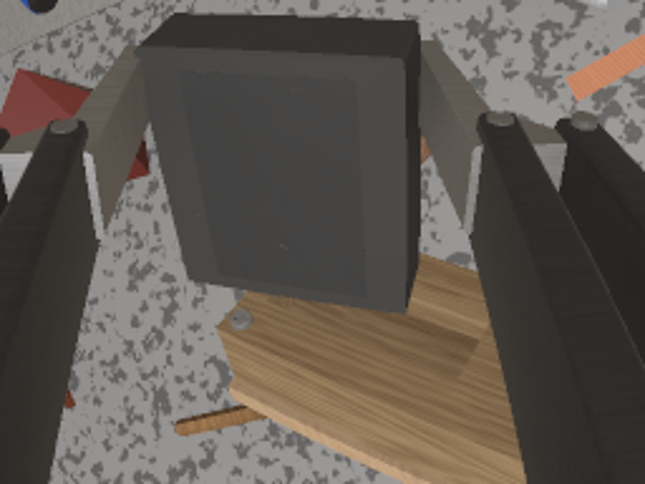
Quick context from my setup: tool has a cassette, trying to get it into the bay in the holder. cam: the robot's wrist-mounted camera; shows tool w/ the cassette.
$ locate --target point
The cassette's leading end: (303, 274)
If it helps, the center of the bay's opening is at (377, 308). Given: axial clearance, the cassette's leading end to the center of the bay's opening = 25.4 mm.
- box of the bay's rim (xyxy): [265, 247, 494, 379]
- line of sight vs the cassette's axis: 47°
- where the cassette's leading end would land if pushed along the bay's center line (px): (315, 332)
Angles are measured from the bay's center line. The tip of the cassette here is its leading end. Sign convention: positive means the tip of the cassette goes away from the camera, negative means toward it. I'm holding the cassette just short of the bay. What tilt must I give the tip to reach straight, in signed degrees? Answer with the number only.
5
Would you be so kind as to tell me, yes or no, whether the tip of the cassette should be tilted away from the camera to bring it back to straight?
Yes
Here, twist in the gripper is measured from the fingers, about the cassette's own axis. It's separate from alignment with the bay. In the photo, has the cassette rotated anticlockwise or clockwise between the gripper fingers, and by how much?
It has rotated 19° clockwise between the fingers.
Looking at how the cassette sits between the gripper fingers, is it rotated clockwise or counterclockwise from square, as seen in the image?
Clockwise
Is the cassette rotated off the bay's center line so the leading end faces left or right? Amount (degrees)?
left, 3°
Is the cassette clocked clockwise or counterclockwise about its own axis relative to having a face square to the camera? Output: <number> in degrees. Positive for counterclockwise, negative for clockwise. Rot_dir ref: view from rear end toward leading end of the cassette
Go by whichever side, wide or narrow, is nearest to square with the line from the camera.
-21
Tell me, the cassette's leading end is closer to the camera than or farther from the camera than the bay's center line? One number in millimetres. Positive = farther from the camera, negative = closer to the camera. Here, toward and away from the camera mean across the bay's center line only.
-5
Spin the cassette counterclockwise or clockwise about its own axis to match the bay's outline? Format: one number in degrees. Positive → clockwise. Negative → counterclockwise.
17
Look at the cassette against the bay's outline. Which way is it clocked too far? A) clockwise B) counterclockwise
B
